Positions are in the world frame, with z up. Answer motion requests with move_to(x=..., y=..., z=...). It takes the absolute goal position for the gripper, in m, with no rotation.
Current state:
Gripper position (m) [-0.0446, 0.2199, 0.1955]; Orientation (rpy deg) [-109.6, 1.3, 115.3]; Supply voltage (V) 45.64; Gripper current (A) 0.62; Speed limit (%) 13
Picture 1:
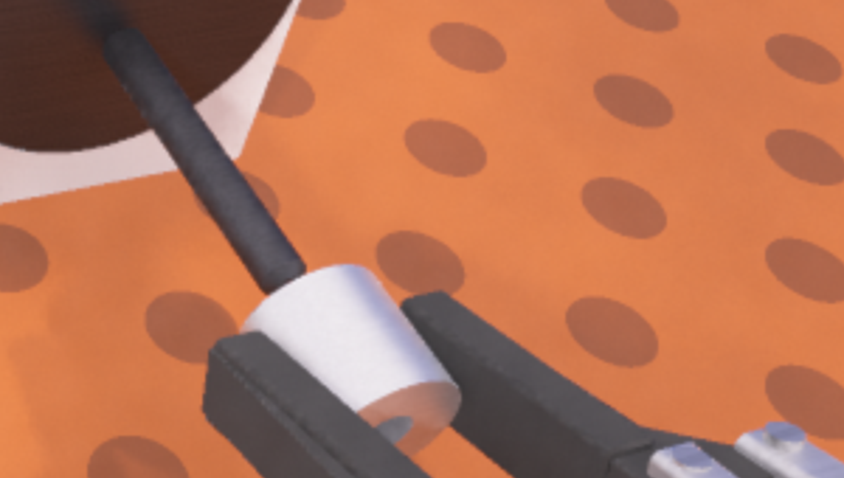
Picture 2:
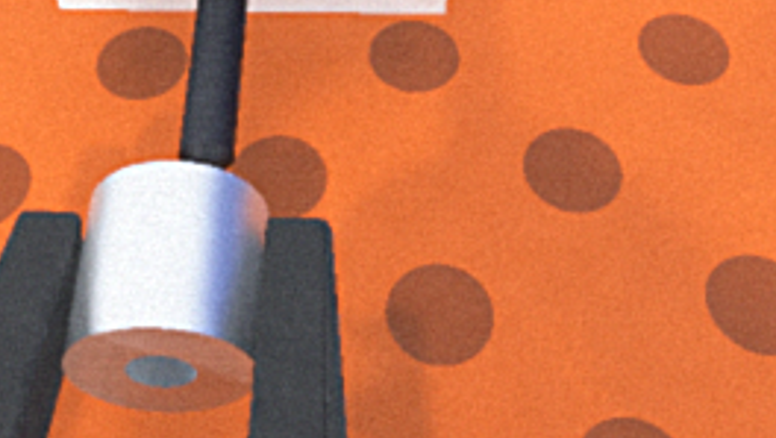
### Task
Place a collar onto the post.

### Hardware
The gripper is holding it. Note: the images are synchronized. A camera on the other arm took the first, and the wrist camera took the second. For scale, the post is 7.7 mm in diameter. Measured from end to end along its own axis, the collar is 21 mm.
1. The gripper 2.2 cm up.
move_to(x=-0.0446, y=0.2199, z=0.2175)
